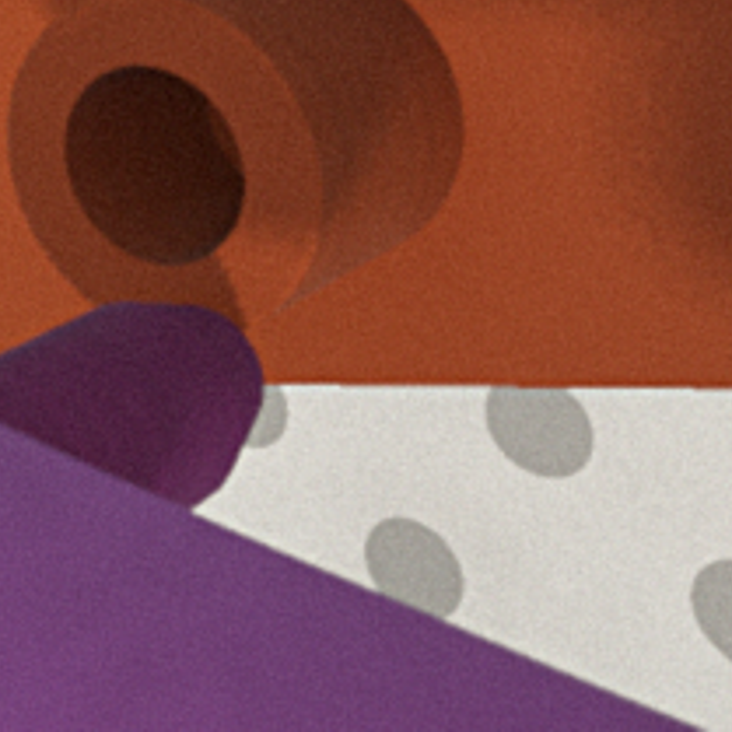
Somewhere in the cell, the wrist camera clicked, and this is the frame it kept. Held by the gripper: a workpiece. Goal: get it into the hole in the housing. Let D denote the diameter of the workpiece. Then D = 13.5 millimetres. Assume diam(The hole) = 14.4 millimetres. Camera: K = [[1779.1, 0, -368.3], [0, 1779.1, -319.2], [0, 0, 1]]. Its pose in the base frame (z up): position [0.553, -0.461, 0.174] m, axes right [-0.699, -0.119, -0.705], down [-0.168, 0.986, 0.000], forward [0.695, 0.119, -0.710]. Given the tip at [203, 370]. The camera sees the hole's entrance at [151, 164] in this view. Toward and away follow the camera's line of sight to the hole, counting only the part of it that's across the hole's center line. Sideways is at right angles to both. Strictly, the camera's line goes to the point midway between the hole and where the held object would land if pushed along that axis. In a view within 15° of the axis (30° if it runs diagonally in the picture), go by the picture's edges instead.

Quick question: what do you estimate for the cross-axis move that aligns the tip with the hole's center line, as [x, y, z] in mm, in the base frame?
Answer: [6.4, -12.9, 0.0]
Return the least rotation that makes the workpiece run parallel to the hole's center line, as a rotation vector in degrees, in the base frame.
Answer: [0, 0, 0]
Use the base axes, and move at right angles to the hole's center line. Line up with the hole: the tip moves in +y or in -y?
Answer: -y
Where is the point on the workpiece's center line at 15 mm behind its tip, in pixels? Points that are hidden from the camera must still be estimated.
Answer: [93, 434]
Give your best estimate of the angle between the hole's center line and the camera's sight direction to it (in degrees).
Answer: 32°
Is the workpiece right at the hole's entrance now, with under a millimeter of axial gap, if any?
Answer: Yes
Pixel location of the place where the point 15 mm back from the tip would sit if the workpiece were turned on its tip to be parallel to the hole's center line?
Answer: [93, 434]
